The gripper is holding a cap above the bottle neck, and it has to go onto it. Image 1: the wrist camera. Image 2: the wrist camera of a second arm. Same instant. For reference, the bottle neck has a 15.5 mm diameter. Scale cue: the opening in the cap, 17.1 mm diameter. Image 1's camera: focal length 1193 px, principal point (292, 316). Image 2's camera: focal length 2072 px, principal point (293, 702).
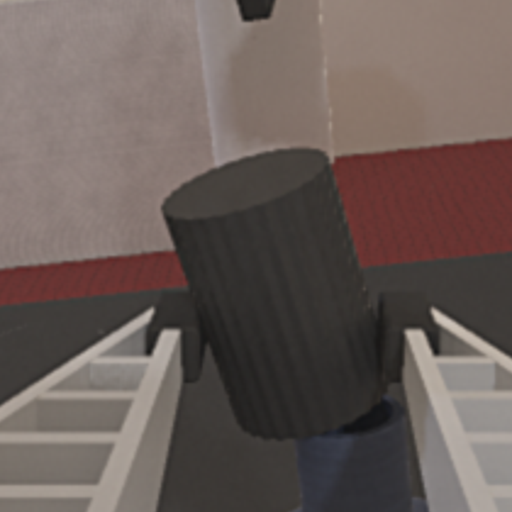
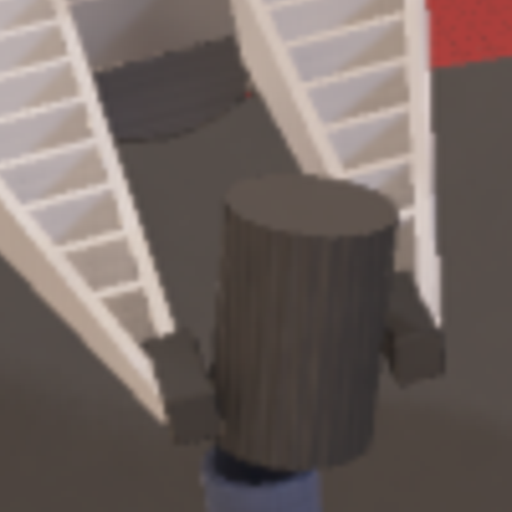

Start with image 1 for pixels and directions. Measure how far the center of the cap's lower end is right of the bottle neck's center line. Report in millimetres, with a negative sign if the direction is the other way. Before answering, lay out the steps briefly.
Leading end at (313, 395), bottle neck at (347, 413)
Gap along the axis ≈ 3.3 mm
Pushed straight on, it lands at (315, 416)
Its miss has a component of 32.1 px left
Scale that way ≈ 7.36 px/mm
Offset = 32.1 / 7.36 = 4.4 mm
Final answer: -4.4
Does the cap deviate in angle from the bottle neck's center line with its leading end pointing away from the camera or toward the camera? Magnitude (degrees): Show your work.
If it were straight, the cap would be seen about 66° from end-on
It's seen about 63° from end-on
Its back end leans 66 - 63 = 3° toward the camera, so its leading end points away from the camera
Final answer: Away, 3 degrees
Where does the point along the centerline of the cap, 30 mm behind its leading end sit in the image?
(247, 191)
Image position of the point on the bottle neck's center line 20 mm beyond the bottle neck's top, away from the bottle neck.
(333, 274)
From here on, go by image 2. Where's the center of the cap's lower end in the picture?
(289, 432)
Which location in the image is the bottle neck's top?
(259, 458)
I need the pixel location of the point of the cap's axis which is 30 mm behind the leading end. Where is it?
(310, 214)
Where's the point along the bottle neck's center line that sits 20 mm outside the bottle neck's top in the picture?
(246, 325)
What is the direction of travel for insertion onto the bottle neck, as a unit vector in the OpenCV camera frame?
[0.07, 0.77, 0.63]
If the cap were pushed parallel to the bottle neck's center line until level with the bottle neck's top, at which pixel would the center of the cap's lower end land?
(291, 453)
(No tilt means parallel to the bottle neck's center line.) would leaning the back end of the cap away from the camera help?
no
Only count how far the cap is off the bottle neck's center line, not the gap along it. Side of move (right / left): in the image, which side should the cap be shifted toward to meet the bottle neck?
Left
